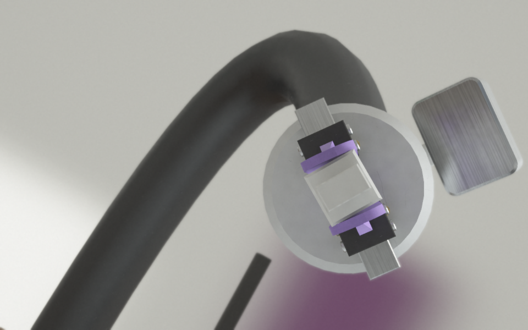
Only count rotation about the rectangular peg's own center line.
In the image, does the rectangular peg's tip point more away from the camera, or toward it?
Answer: Toward

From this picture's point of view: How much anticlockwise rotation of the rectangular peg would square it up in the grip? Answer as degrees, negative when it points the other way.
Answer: -5

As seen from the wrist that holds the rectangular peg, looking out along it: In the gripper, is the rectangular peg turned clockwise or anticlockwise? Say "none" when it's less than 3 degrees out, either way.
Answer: Clockwise
